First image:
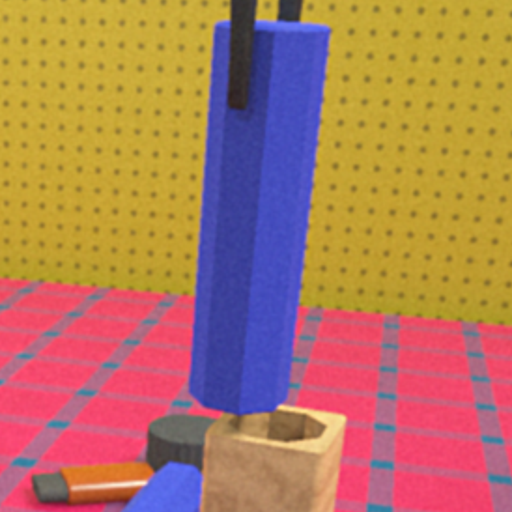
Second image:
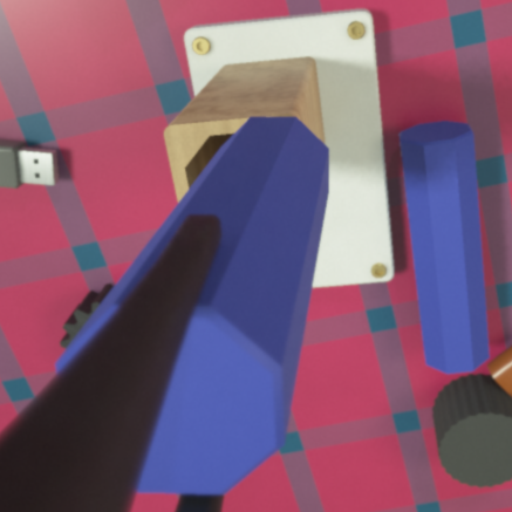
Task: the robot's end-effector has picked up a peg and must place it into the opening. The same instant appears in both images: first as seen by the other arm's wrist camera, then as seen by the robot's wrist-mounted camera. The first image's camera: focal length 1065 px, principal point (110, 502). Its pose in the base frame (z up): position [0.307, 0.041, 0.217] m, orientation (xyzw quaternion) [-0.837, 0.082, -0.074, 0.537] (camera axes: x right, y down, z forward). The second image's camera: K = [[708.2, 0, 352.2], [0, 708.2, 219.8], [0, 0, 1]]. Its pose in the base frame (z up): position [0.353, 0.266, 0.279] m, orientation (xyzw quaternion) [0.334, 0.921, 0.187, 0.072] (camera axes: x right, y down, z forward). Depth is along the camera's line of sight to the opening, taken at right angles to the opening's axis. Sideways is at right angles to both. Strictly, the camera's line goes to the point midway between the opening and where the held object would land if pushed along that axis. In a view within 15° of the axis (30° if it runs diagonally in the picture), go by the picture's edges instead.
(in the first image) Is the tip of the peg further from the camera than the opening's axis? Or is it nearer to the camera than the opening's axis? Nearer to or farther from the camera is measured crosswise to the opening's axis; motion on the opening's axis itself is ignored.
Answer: Nearer

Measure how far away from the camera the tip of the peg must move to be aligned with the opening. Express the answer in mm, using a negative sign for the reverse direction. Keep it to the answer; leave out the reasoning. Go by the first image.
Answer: 3.1
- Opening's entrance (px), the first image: (277, 424)

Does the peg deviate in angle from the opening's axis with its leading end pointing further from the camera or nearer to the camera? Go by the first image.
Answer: Further

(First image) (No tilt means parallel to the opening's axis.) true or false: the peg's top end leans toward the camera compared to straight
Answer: true
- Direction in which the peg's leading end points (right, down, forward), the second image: [0.03, -0.36, 0.93]
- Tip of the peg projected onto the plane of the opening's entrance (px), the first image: (235, 424)
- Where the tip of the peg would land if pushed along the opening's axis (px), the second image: (279, 158)
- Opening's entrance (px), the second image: (240, 183)
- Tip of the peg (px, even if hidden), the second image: (276, 168)
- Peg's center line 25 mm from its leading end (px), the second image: (259, 205)
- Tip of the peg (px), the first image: (237, 398)
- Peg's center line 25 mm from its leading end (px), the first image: (246, 306)
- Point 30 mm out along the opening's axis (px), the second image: (217, 235)
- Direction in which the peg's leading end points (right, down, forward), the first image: [-0.03, 0.89, 0.45]

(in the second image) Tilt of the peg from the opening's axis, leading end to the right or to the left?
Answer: Right

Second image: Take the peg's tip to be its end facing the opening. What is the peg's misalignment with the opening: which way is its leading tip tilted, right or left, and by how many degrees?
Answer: Right, 2 degrees
